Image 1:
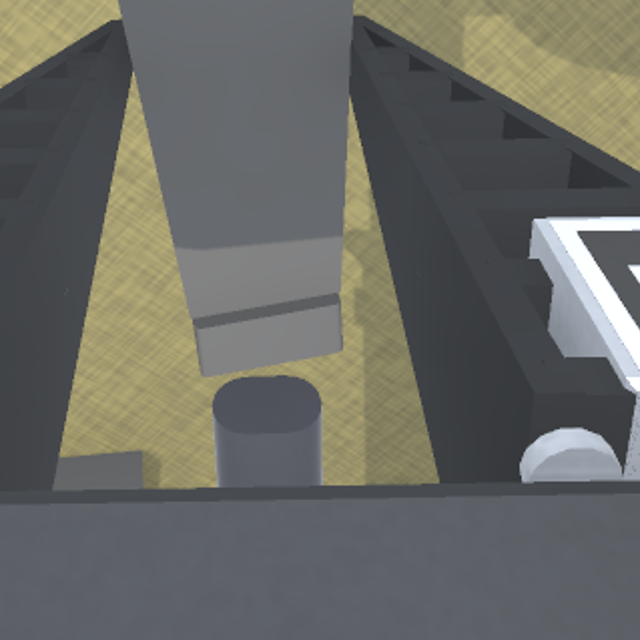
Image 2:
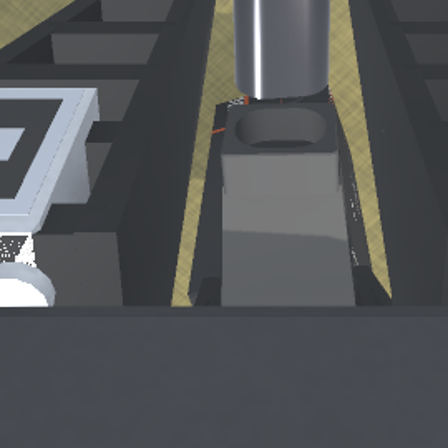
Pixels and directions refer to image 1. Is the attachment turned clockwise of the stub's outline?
No.
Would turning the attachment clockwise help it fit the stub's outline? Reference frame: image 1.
Yes.
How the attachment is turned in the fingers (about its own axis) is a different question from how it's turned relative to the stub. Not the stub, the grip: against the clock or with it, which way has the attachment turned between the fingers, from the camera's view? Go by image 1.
against
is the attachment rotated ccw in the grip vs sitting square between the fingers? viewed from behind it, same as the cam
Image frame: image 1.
yes
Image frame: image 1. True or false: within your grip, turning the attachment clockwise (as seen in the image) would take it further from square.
False
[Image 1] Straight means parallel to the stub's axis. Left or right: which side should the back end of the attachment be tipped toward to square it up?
Right
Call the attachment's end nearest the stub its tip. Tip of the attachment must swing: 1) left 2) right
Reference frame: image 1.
1
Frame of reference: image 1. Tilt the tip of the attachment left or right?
Left
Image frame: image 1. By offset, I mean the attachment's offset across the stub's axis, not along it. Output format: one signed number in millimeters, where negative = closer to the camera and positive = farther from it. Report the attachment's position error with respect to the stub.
3
